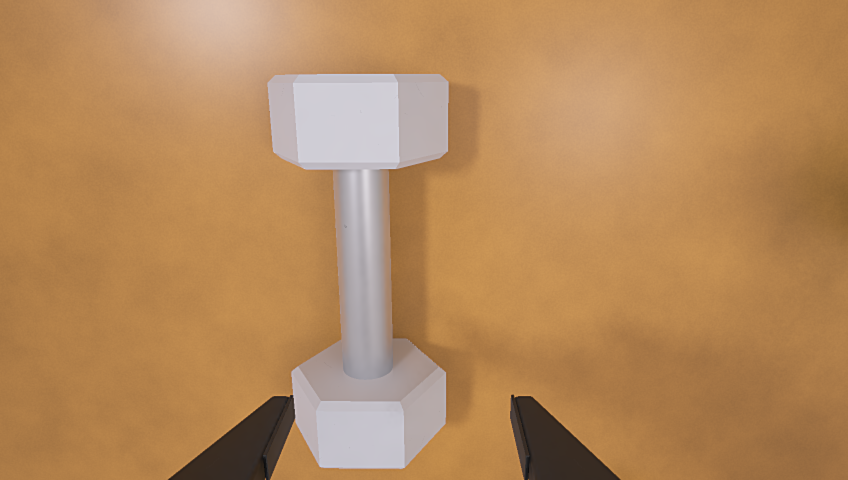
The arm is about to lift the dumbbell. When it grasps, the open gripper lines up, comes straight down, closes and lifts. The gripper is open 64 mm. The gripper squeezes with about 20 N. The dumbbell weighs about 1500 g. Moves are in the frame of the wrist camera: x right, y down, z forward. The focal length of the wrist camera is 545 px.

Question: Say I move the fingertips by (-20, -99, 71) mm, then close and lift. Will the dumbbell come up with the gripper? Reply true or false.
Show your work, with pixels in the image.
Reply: Open fingertips: (286, 123) and (435, 122)
Their height above the table: 29 mm
Way in: a finger hits the dumbbell at (278, 135).
Answer: false
